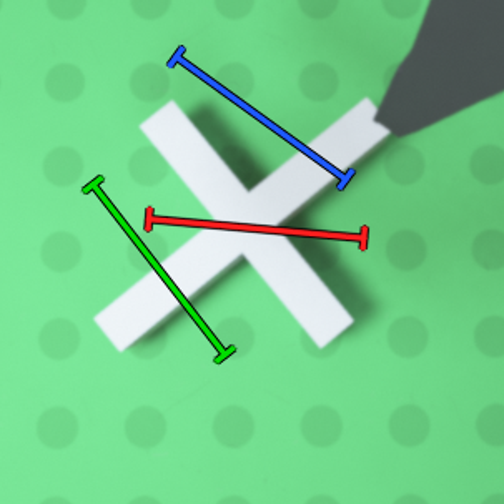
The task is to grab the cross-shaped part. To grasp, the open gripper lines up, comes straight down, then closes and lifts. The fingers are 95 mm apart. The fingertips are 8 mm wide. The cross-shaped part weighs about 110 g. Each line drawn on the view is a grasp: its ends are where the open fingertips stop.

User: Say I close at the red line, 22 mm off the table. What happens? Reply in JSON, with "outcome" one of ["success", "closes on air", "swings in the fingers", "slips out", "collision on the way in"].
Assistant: {"outcome": "success"}
